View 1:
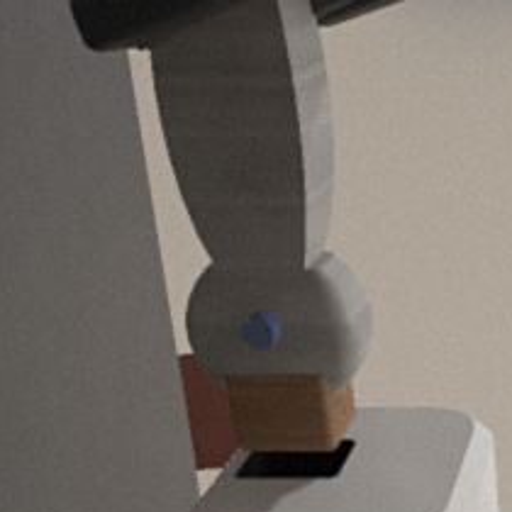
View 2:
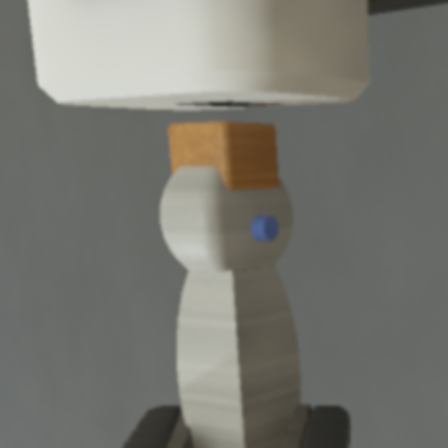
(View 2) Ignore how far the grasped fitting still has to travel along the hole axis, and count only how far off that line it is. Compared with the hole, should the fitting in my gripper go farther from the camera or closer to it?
It should go closer to the camera.
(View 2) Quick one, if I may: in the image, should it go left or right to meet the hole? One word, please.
right
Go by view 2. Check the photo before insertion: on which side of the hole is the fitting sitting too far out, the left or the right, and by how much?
The left, 1.2 mm
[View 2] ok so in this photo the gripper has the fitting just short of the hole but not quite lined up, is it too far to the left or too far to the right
too far to the left
